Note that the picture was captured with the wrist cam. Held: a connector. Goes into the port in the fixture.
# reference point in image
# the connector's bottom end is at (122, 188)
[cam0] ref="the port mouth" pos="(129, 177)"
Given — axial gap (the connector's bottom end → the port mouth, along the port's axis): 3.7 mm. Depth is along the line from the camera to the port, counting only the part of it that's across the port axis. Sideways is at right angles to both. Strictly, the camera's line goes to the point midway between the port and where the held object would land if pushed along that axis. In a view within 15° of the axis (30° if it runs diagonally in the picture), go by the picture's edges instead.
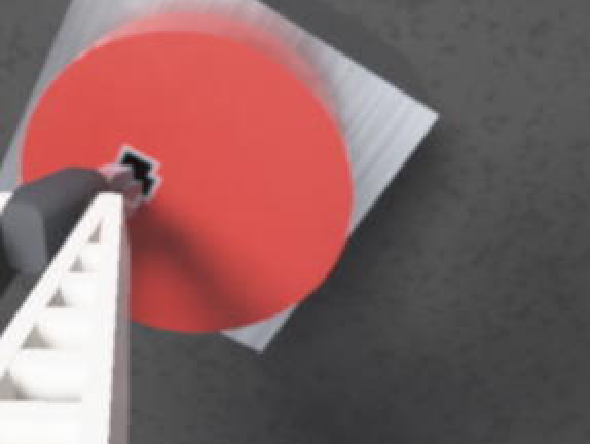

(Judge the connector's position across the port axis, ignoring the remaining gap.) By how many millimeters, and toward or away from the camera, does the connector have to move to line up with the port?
2 mm toward the camera.

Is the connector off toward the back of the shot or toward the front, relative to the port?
Toward the back

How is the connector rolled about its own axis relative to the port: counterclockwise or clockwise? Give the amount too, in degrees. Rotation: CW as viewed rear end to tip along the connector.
31 degrees counterclockwise

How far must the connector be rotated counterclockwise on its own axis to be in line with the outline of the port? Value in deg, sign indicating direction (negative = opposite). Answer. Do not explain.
-31
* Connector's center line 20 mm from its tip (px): (74, 212)
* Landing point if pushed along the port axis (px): (125, 182)
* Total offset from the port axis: 2 mm
